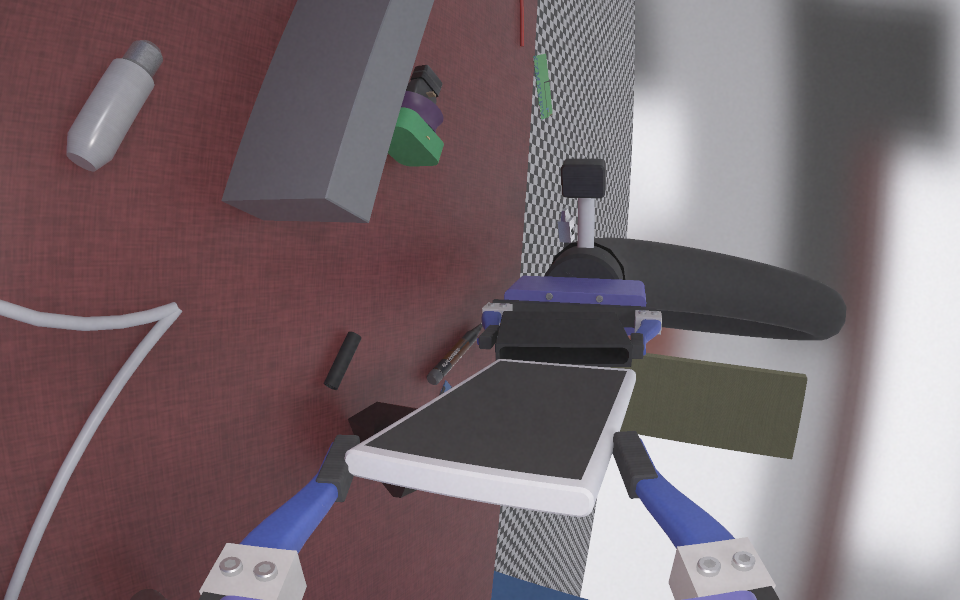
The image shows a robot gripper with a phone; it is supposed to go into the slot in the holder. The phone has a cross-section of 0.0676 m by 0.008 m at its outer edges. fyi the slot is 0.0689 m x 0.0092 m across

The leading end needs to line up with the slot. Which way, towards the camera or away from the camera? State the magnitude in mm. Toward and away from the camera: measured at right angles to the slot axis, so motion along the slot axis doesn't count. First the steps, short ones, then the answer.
Leading end at (564,372), slot at (564,355)
Gap along the axis ≈ 32.2 mm
Pushed straight in, it lands at (561,349)
Its miss has a component of 6.0 px towards the camera
Scale that way ≈ 1.8 px/mm
Offset = 6.0 / 1.8 = 3.3 mm
Answer: Away, 3.3 mm
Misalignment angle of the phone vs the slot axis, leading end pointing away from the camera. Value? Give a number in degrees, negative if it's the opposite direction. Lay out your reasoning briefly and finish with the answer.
Leading end at (564,372)
50 mm back along its center line: (537,400)
If it were straight, that would be at (569,418)
The difference has a component of 19.8 px towards the camera
At about 2.36 px/mm, that's 19.8 / 2.36 = 8.4 mm
Its rear end leans asin(8.4 / 50) = 10° that way, so its leading end points away from the camera
Answer: 10
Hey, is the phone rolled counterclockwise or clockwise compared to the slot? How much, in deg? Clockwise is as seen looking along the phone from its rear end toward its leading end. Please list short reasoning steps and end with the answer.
Across its leading end, its midline runs from (497,366) to (633,377)
Matched to the slot, that would run from (497,366) to (633,377)
So it's rolled about 0°
Answer: 0°
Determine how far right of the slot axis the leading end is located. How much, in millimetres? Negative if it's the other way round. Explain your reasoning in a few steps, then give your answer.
Leading end at (564,372), slot at (564,355)
Gap along the axis ≈ 32.2 mm
Pushed straight in, it lands at (561,349)
Its miss has a component of 2.1 px left
Scale that way ≈ 1.91 px/mm
Offset = 2.1 / 1.91 = 1.1 mm
Answer: -1.1
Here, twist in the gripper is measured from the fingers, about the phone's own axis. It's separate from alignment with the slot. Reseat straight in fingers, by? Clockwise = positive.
-2°
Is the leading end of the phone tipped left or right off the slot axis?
Right
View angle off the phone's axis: 17°
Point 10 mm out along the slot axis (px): (565,362)
